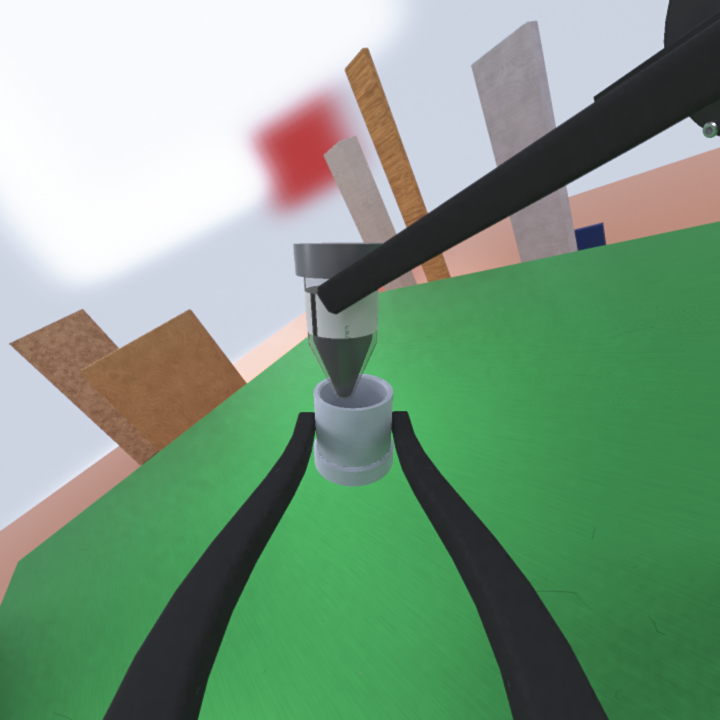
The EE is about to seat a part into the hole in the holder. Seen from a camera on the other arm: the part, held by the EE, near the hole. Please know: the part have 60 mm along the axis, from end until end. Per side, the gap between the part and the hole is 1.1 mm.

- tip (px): [344, 395]
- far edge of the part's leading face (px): [344, 392]
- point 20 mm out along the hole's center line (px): [353, 346]
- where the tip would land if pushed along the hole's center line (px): [344, 396]

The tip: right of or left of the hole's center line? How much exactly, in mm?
3.9 mm left

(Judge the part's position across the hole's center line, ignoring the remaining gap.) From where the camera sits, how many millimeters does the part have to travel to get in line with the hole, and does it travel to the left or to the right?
3.9 mm, to the right

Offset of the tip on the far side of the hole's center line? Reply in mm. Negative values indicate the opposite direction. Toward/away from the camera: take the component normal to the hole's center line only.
-6.1

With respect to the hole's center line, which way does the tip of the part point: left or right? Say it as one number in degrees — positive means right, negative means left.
0

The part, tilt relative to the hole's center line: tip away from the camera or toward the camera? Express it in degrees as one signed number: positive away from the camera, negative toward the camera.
-1

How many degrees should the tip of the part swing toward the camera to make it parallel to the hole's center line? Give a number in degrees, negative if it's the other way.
-1
